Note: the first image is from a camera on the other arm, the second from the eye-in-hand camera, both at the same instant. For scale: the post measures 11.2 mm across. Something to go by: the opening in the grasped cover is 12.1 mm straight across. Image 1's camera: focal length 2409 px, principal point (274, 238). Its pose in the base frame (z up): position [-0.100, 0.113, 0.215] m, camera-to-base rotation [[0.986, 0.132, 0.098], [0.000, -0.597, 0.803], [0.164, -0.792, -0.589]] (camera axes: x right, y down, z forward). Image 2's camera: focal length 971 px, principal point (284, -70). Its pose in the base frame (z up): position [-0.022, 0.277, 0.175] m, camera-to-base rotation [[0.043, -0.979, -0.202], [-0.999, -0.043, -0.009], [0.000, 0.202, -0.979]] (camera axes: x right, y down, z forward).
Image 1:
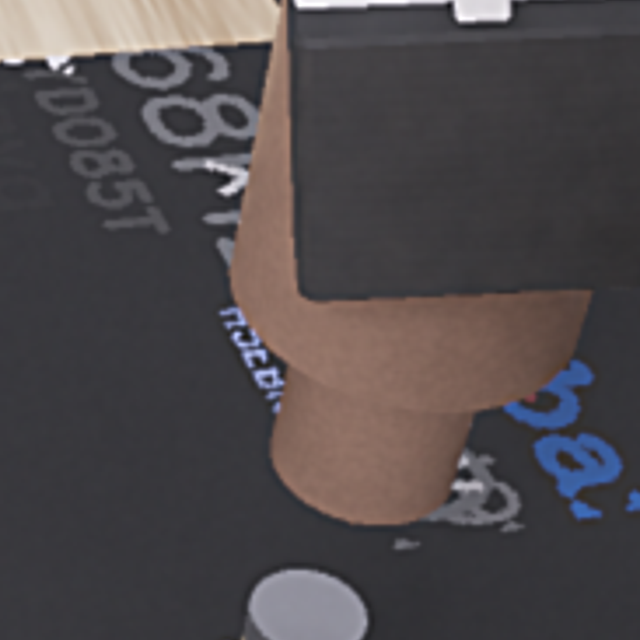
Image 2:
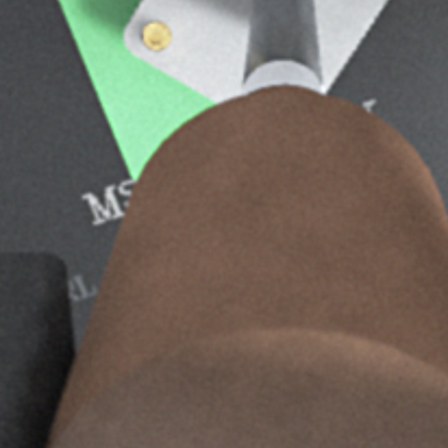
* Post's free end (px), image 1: (308, 612)
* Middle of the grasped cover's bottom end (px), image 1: (362, 461)
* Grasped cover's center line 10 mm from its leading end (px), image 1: (383, 377)
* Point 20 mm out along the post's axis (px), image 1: (346, 457)
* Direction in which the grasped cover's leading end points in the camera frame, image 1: [-0.16, 0.79, 0.59]
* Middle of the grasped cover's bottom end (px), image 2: (284, 153)
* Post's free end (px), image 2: (282, 100)
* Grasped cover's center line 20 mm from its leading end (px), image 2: (284, 245)
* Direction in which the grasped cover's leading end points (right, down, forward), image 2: [0.00, -0.20, 0.98]
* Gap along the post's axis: 19.9 mm
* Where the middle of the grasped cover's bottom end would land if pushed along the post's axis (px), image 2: (284, 90)
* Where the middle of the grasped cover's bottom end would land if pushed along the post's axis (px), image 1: (323, 615)

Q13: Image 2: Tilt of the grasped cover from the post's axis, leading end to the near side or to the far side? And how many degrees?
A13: 0°

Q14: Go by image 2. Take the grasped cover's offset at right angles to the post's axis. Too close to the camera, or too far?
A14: Too close.
